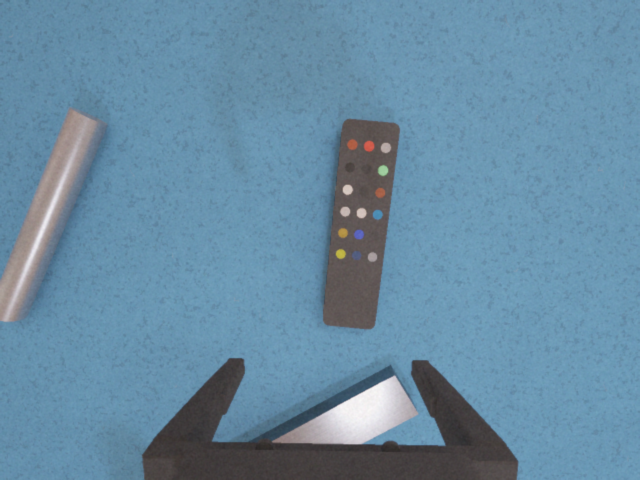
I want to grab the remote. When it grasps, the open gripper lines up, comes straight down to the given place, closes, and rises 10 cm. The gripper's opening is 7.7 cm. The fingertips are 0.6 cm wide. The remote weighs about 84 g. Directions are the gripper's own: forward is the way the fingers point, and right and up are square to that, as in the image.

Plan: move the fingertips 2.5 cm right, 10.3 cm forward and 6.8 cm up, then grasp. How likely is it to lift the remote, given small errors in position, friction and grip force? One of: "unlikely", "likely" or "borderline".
likely
